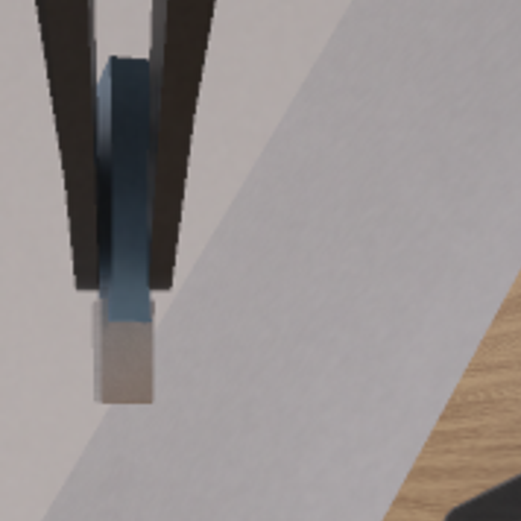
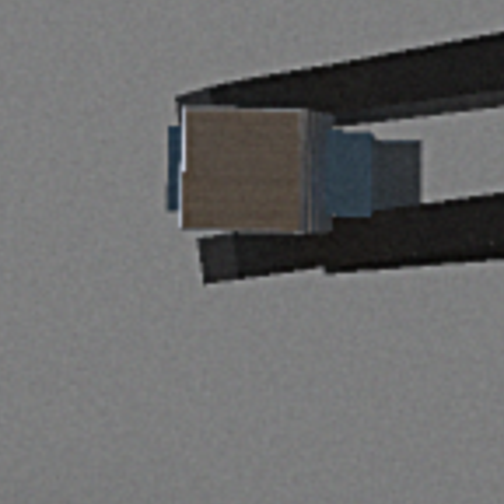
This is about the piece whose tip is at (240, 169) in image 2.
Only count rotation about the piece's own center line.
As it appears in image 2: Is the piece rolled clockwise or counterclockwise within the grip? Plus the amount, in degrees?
10° clockwise
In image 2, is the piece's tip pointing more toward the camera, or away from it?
toward
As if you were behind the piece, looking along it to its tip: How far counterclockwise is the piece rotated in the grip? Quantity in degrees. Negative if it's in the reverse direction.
+10
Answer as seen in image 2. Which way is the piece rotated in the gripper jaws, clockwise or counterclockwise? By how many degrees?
10° clockwise
